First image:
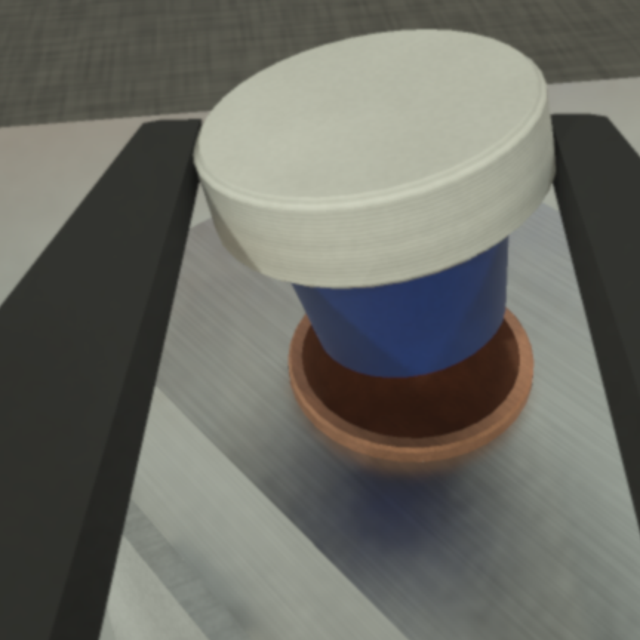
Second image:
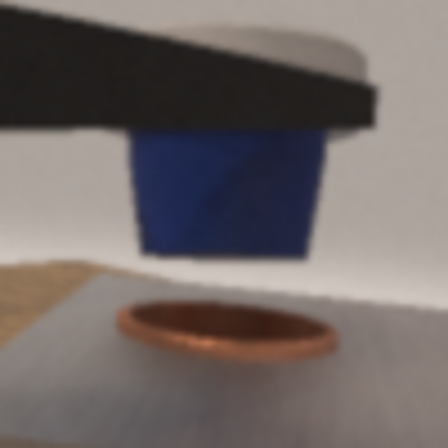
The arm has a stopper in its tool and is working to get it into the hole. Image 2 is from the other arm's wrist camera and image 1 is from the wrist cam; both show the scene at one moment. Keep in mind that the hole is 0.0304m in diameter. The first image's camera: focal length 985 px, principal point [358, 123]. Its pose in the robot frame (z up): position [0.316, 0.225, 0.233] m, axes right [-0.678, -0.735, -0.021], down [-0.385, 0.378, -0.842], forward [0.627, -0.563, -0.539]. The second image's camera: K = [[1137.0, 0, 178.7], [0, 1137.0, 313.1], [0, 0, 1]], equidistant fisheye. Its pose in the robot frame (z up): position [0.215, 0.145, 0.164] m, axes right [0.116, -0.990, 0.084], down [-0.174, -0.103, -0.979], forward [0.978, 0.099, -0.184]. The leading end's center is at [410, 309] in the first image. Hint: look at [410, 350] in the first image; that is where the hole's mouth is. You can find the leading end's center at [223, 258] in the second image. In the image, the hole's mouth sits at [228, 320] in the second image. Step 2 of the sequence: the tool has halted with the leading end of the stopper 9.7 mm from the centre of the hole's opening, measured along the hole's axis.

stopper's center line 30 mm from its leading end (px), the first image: [367, 112]
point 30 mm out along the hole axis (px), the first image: [412, 175]
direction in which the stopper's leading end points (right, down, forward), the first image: [0.20, 0.87, 0.46]
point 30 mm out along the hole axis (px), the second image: [246, 123]
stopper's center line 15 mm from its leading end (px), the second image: [226, 159]
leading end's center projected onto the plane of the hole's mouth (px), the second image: [218, 321]
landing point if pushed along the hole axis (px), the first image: [410, 361]
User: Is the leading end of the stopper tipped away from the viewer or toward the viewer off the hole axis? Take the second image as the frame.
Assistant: toward
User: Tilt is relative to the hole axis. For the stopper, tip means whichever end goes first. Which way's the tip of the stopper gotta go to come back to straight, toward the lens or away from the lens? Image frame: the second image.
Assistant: Away
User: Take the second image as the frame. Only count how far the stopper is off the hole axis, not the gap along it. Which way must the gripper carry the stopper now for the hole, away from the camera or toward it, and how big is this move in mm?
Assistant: Away from the camera, 1.3 mm.
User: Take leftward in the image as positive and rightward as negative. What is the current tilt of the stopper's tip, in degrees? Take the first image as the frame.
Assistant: -10°
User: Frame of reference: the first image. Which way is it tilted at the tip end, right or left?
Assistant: right
